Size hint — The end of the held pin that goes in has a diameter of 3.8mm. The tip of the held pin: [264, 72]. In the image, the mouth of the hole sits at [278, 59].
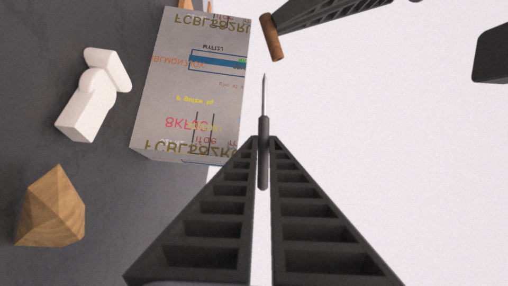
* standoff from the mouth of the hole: 1 mm
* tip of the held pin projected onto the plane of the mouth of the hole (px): [264, 71]
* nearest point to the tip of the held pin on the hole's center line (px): [278, 61]
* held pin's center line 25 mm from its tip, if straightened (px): [275, 106]
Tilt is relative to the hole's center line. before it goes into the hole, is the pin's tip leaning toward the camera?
no
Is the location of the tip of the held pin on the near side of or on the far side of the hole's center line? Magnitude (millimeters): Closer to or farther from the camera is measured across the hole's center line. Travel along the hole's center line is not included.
Hard to tell from this view: probably between 14 mm to the far side and 26 mm to the far side. I'd look again from closer, or from another side.
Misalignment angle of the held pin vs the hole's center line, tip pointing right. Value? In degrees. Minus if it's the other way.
19
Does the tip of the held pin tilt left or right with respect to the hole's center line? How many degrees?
19° right
